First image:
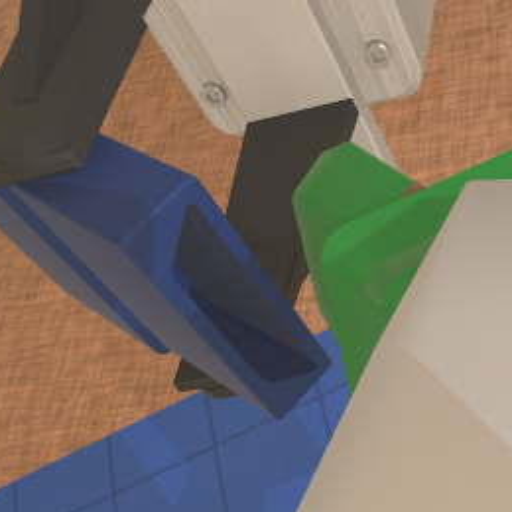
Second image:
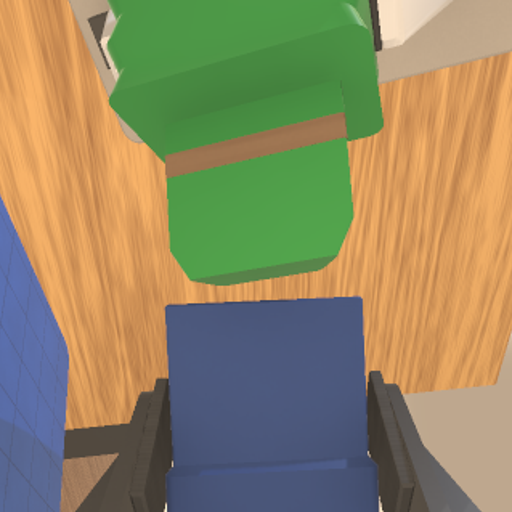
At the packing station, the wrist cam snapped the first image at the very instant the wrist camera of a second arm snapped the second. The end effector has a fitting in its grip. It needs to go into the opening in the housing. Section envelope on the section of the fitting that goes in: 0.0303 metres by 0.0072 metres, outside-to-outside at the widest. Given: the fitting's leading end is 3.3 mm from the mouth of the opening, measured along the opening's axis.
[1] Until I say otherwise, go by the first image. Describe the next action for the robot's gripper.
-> Tilt the fitting's tail end 8.5° up in the image and 2.3° away from the camera, pivoting on its tip. Turn it 17.6° counterclockwise, as seen from its tail end. Move the fitting 0.012 m down in the image and 0.004 m toward the camera. Then slide it straight in.

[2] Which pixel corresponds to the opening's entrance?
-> (243, 313)

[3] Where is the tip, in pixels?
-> (325, 249)

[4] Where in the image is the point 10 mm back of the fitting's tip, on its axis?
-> (370, 284)

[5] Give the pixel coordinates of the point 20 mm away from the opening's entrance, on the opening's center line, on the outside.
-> (347, 373)

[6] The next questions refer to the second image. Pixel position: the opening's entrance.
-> (263, 304)

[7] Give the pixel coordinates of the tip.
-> (265, 273)

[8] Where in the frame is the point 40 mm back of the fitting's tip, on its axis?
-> (249, 45)

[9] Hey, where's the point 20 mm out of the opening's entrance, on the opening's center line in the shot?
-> (258, 194)

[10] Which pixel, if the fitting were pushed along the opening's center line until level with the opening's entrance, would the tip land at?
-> (266, 294)

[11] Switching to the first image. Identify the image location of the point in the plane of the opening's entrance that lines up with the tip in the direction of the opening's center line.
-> (309, 242)

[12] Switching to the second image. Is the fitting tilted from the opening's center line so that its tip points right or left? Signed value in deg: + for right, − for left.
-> 1.2
